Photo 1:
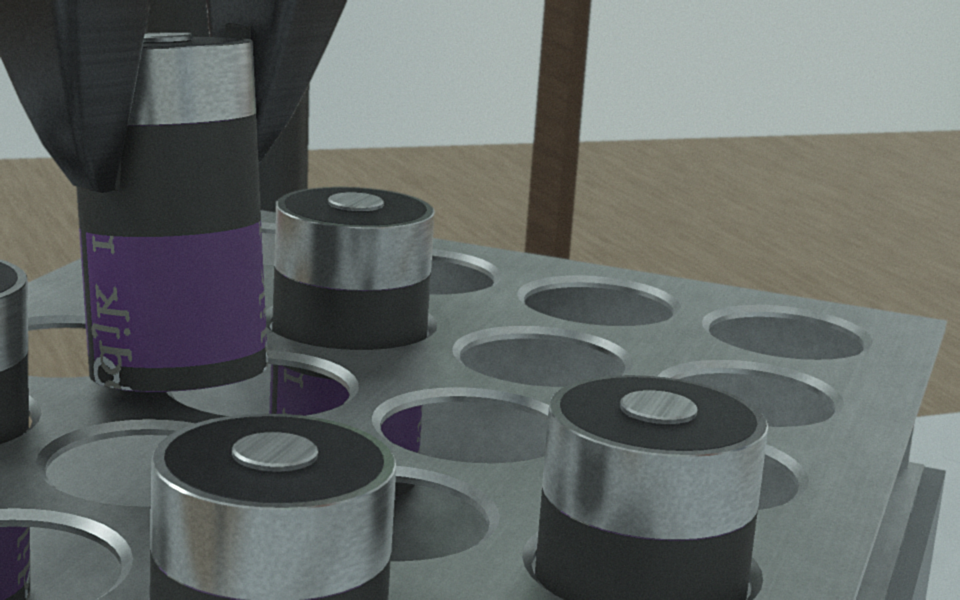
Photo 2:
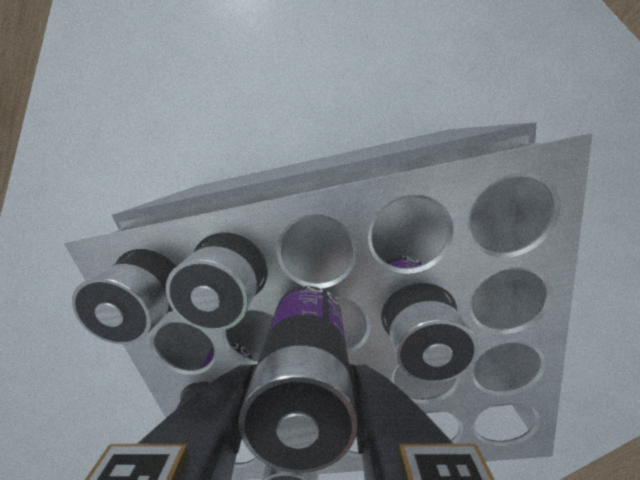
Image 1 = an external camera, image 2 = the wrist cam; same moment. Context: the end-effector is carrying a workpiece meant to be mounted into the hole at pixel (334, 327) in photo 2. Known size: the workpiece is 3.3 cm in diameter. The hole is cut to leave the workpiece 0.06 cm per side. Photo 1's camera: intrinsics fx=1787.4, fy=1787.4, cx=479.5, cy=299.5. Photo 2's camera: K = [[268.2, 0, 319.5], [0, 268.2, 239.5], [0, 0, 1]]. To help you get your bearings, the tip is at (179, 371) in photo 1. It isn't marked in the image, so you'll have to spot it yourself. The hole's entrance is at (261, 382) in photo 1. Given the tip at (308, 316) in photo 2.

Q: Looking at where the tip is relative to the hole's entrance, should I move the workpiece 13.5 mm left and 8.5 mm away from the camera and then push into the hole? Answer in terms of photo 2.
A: No. That move goes the wrong way. Swing the workpiece's tail end 2 degrees left and 8 degrees away from the camera, pivoting on its tip. Shift the workpiece 13.5 mm right and 8.5 mm away from the camera. Then guide it straight in.
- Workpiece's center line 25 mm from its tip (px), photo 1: (171, 239)
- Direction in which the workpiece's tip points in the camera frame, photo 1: [0.02, 0.98, 0.20]
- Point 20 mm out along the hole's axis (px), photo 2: (334, 357)
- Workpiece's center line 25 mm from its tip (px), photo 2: (305, 347)
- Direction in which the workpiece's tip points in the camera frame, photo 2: [0.00, -0.23, 0.97]
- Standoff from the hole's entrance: 3.5 mm
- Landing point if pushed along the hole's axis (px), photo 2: (309, 312)
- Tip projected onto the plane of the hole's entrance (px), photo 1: (179, 389)
